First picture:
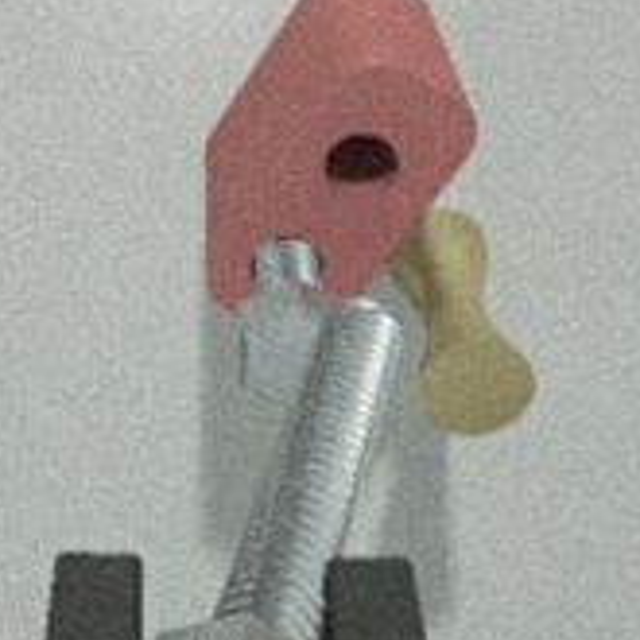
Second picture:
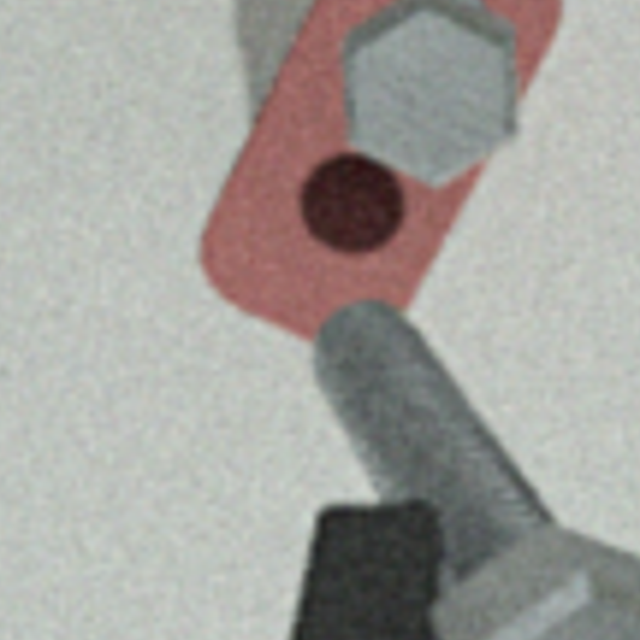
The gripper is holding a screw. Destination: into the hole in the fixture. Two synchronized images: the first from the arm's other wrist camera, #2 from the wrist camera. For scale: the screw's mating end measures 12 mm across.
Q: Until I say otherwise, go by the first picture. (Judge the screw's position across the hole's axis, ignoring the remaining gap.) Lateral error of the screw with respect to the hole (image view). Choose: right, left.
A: Left
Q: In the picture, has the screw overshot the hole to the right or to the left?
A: It has overshot to the left.
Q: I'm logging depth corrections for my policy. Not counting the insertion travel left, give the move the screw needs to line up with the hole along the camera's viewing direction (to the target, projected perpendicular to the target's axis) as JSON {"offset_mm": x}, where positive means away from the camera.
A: {"offset_mm": 1}
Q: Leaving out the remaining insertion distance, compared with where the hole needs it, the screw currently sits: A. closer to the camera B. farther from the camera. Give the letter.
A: A
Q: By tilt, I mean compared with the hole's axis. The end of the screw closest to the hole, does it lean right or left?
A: It leans right.
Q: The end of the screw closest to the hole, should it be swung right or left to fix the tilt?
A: It should be swung left.
